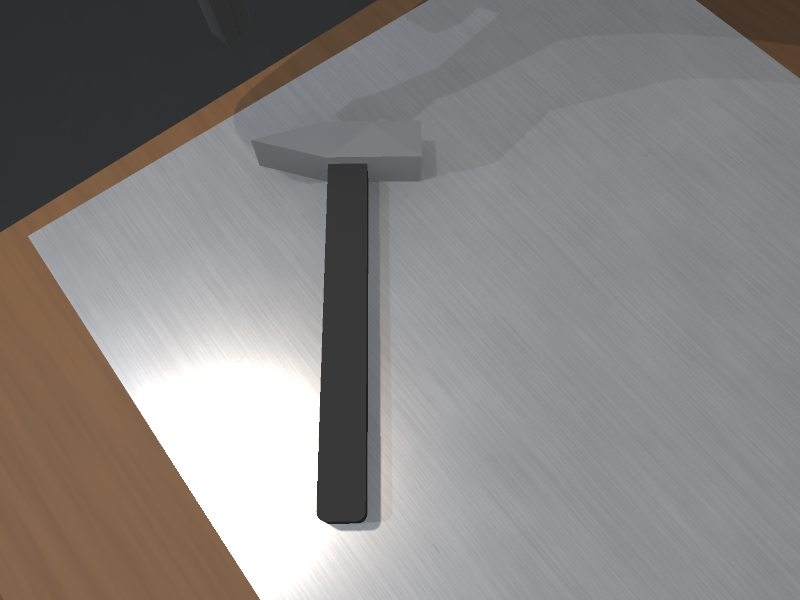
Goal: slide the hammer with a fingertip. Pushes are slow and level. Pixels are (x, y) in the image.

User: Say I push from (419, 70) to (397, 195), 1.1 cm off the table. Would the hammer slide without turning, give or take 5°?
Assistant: No.
